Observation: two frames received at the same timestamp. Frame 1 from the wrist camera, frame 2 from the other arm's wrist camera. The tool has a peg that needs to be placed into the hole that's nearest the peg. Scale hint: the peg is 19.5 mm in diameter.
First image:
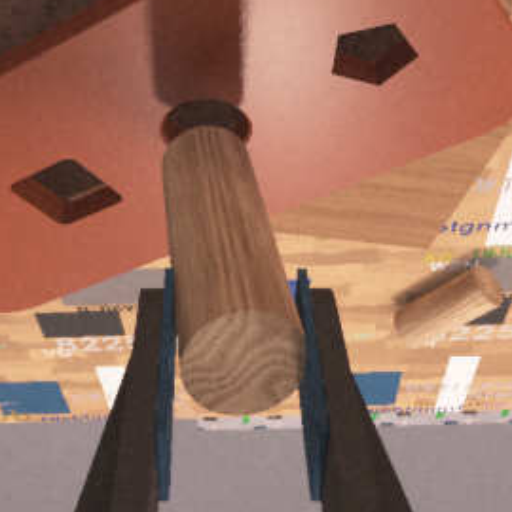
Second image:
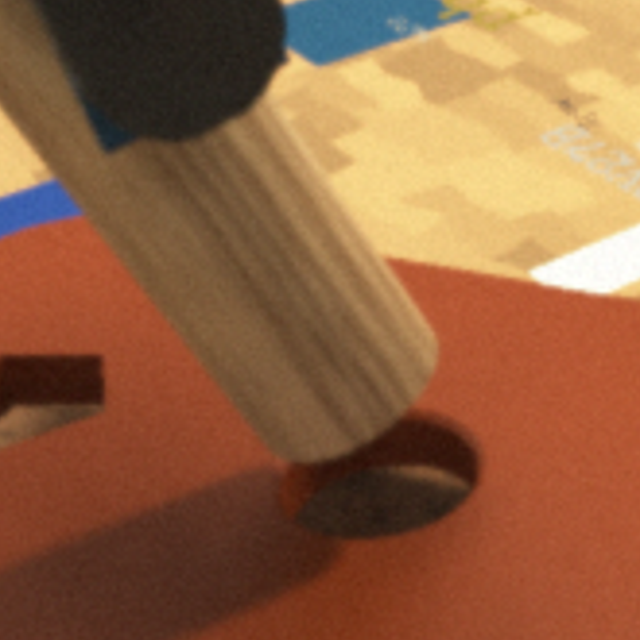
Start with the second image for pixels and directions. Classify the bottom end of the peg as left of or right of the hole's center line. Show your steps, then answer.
Tip at [348, 386], hole at [378, 470]
Gap along the axis ≈ 11.1 mm
Pushed straight in, it lands at [362, 477]
Its miss has a component of 17.2 px left
Scale that way ≈ 10.06 px/mm
Offset = 17.2 / 10.06 = 1.7 mm
Final answer: Left
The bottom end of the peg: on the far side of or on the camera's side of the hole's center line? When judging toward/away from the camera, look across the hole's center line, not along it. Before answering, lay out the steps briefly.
The second image: tip at [348, 386], hole at [378, 470]
The first image: tip at [205, 165], hole at [205, 130]
Let g be the gap along the axis, d the offset away from the second image's camera, and s the offset to the right in the second image
s ≈ -1.7 mm
In the second image it looks 8.5 mm out along the axis: 0.8 g + 0.6 d = 8.5
In the first image it looks 0.0 mm across the axis (right is positive): 0.93 d - 0.37 s = 0.0
Solving: g = 11.1 mm, d = -0.7 mm
Final answer: Camera's side
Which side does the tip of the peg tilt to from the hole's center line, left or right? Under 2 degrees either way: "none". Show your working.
Tip at [348, 386]
30 mm back along its center line: [181, 156]
If it were straight, that would be at [307, 112]
The difference has a component of 131.5 px left
At about 11.51 px/mm, that's 131.5 / 11.51 = 11.4 mm
Its back end leans asin(11.4 / 30) = 22° that way, so its tip points right
Final answer: Right
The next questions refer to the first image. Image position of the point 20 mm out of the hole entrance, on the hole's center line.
[205, 206]
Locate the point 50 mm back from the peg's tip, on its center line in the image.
[241, 342]
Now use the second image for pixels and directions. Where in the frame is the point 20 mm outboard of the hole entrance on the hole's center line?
[354, 304]
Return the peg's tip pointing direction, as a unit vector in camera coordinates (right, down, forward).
[0.40, 0.73, 0.56]
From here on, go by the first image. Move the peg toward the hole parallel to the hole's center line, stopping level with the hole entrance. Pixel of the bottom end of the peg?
[205, 125]
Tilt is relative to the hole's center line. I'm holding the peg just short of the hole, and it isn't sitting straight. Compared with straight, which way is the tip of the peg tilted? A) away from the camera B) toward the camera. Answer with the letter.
A
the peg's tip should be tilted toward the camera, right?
yes
